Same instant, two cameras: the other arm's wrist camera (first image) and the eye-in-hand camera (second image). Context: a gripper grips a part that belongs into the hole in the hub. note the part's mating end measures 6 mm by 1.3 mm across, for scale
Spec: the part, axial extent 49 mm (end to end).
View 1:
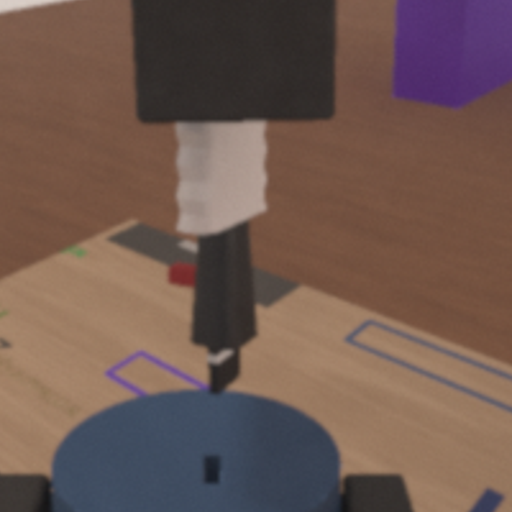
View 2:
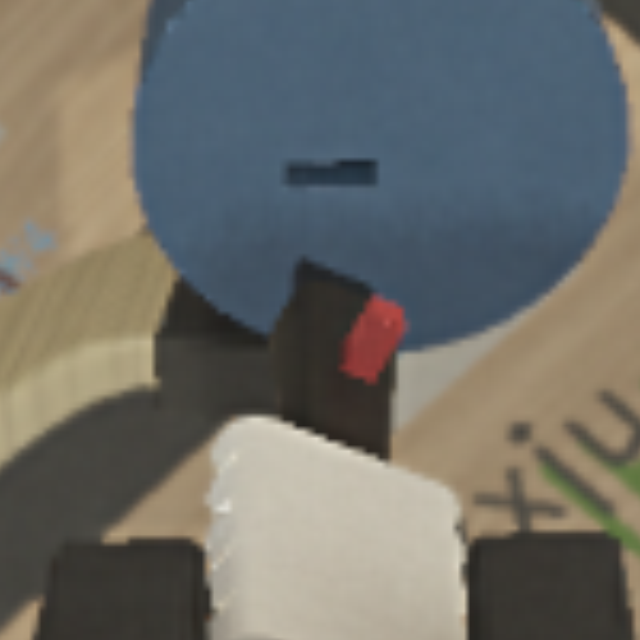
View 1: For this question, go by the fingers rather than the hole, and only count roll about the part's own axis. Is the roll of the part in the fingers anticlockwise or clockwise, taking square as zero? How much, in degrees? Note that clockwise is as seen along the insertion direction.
Clockwise, 29°

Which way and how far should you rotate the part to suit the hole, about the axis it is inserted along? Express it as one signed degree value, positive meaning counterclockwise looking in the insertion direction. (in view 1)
+28°

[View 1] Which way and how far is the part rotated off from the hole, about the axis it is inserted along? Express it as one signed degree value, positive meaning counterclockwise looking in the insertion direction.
-28°

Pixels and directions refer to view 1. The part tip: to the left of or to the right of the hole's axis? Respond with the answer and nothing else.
Right

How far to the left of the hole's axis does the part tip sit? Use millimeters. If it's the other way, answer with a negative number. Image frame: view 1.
-1.6

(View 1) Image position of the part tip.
(224, 385)

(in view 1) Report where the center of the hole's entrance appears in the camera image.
(212, 467)

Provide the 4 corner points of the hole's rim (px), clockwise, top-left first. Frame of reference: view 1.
(205, 453), (221, 453), (220, 482), (203, 482)

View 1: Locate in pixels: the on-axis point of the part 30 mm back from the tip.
(223, 152)

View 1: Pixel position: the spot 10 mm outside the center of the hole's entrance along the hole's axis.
(212, 395)

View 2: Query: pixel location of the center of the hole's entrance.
(330, 175)

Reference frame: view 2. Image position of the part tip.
(333, 278)

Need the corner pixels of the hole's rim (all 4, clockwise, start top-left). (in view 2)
(285, 165), (374, 161), (374, 185), (286, 189)

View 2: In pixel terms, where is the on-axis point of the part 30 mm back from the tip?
(339, 577)

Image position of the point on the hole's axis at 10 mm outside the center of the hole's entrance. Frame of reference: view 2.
(334, 248)

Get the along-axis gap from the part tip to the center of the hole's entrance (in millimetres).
11.5 mm

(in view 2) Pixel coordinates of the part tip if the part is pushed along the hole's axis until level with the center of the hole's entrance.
(329, 193)

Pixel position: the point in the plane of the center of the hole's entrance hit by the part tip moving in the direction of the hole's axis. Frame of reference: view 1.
(224, 467)
